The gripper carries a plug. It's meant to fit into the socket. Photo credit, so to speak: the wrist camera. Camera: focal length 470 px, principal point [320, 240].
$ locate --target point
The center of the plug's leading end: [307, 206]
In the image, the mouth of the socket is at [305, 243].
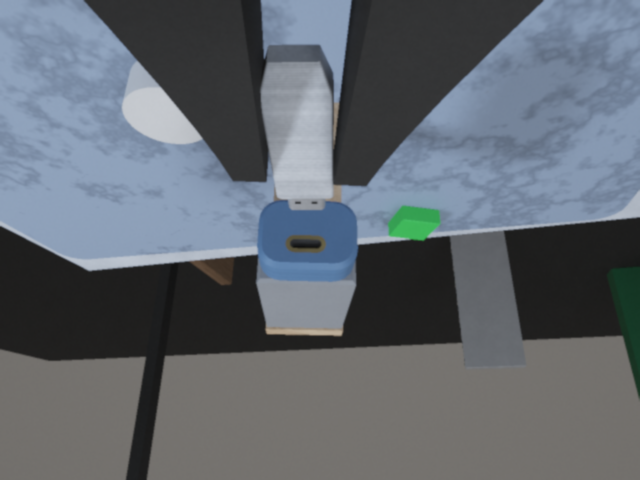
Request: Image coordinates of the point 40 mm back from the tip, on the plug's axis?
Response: [294, 63]
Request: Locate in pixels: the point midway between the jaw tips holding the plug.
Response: [300, 169]
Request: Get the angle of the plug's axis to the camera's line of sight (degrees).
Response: 33°
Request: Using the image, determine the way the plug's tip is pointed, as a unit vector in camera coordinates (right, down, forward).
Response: [0.02, 0.48, 0.88]
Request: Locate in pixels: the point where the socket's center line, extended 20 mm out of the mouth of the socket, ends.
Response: [306, 208]
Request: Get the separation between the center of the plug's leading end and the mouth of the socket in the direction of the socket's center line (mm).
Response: 22 mm
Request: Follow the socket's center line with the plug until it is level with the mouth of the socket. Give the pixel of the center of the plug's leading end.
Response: [305, 245]
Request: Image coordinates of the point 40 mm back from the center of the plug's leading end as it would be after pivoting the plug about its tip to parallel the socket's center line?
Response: [311, 77]
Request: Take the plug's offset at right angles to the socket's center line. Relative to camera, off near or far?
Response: Near
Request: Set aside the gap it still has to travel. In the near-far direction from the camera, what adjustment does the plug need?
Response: Move it farther from the camera.
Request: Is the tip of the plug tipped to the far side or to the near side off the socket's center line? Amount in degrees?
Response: near side, 4°
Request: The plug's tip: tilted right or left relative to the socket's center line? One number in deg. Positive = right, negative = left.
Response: 4
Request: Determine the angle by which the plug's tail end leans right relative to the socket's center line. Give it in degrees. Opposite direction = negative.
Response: -4
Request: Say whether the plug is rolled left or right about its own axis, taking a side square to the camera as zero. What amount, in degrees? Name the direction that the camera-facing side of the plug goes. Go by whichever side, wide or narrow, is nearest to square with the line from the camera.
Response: left, 6°
